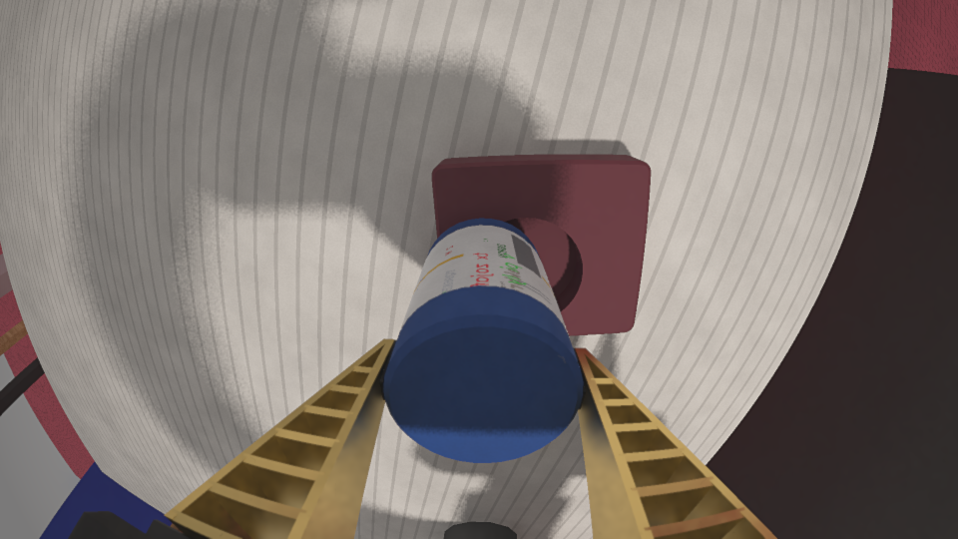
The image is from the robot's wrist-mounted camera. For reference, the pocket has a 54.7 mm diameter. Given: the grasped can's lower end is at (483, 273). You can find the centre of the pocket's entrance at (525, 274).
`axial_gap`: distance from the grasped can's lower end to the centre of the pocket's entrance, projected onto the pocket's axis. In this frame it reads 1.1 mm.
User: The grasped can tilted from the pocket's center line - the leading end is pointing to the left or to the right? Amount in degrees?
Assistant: Left, 2°

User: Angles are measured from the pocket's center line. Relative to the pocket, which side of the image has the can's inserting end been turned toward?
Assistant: Left

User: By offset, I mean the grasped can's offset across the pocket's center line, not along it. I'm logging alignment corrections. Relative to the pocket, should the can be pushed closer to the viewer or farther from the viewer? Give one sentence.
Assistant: It should be pushed farther from the viewer.

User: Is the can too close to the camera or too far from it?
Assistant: Too close

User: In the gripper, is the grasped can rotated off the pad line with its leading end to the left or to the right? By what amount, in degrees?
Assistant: Left, 2°

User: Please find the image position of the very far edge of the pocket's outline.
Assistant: (525, 324)

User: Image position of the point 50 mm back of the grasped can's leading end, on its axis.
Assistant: (483, 332)

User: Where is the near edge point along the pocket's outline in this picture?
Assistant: (523, 217)

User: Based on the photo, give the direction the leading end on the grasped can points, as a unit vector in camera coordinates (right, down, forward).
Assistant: [0.01, -0.39, 0.92]

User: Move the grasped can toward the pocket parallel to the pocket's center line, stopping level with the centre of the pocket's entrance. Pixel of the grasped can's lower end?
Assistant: (483, 272)

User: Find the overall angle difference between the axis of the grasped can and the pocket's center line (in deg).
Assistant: 2°
